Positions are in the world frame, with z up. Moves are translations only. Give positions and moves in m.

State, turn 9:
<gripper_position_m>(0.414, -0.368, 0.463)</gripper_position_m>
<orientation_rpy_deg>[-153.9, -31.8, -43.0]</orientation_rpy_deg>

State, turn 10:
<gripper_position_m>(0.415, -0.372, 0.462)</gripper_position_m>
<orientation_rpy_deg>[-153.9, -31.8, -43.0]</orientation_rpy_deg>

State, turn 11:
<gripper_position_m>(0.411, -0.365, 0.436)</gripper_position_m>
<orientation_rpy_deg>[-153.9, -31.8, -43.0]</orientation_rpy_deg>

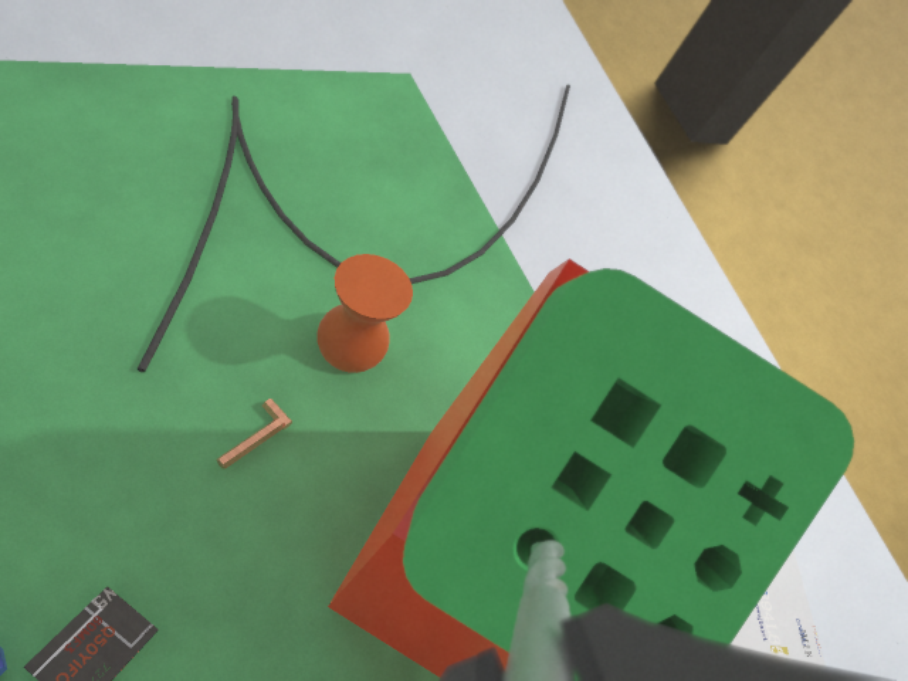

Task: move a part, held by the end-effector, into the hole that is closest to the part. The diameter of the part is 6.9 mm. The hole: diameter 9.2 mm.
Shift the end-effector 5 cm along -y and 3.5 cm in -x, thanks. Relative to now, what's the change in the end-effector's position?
(-0.035, -0.050, 0.000)
